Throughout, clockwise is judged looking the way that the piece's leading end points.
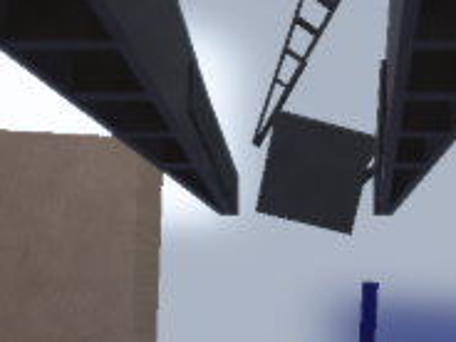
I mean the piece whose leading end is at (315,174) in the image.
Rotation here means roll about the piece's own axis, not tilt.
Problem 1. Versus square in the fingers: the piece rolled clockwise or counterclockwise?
clockwise
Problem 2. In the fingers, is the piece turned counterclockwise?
no
